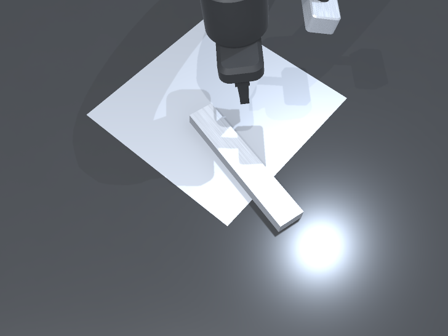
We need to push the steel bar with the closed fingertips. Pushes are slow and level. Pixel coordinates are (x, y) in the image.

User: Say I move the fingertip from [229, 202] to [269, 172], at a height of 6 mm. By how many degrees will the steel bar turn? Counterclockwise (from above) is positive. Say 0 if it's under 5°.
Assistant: 28
